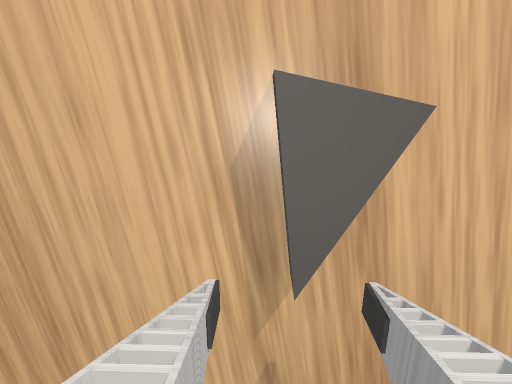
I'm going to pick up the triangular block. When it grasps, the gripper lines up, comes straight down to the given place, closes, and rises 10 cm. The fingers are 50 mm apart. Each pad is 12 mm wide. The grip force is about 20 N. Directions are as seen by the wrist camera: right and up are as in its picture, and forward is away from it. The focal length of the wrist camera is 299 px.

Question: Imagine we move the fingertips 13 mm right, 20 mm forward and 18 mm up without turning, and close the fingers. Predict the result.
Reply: It's held firmly, and lifts cleanly.

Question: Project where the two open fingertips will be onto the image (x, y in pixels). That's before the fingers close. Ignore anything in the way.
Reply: (256, 234) and (375, 236)

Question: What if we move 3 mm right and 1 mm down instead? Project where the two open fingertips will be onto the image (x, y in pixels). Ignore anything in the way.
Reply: (229, 298) and (372, 301)

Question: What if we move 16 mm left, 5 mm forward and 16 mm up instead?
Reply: (178, 246) and (313, 248)
